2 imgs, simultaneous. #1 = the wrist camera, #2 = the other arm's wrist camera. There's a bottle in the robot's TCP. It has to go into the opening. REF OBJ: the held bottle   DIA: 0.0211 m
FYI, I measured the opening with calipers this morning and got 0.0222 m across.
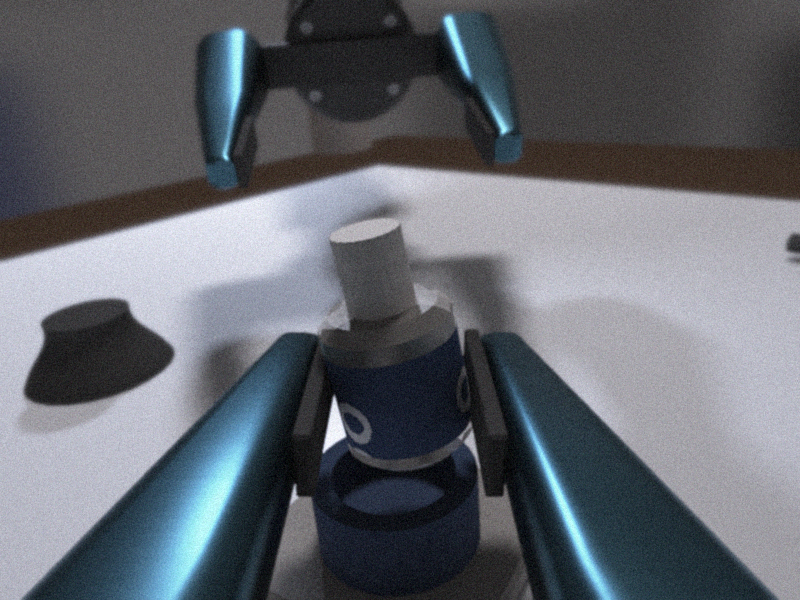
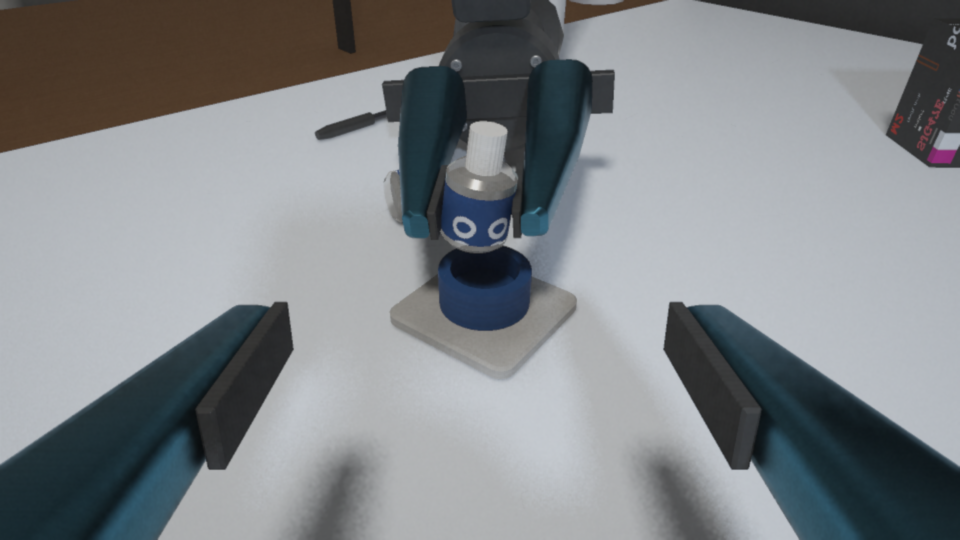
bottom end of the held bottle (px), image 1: (412, 436)
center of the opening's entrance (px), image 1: (393, 470)
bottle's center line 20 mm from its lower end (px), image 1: (387, 329)
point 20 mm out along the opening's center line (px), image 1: (382, 371)
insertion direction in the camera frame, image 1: [0.08, 0.92, 0.37]
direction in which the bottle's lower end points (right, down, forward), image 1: [0.20, 0.91, 0.37]
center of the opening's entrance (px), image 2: (485, 268)
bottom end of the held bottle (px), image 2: (473, 237)
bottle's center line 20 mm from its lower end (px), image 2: (481, 180)
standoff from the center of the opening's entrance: 9.0 mm
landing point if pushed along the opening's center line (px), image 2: (473, 261)
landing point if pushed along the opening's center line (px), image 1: (416, 481)
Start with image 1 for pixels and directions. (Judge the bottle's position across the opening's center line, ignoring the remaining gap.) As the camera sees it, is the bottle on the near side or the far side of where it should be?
the near side
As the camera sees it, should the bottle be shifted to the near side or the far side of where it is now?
the far side
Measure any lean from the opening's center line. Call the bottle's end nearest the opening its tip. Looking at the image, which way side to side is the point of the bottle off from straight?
Right
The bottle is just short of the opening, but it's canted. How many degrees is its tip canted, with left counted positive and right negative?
-7°
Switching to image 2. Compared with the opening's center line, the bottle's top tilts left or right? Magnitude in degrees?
right, 7 deg
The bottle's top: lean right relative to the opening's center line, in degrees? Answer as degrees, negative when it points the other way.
+7
